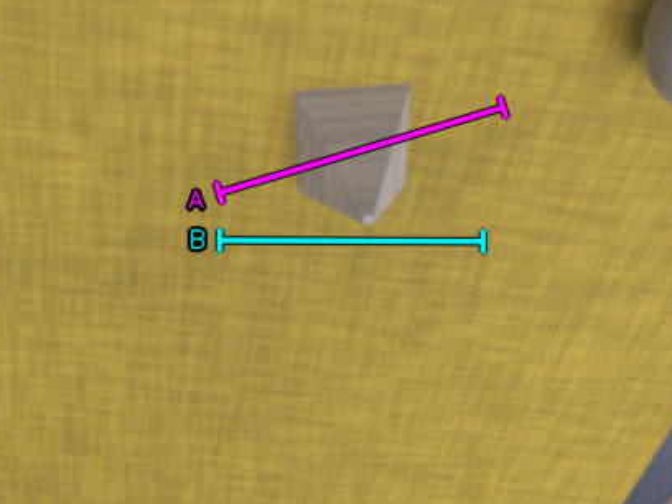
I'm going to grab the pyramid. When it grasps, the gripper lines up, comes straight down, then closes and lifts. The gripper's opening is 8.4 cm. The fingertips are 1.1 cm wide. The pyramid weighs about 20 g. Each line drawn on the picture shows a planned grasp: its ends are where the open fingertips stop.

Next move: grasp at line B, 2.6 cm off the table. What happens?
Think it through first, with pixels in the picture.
Open fingertips: (219, 240) and (483, 241)
Way in: clear.
Between the pads: nothing. They close 0.7 cm to the side of it.
Answer: The fingers miss it, and close on air.
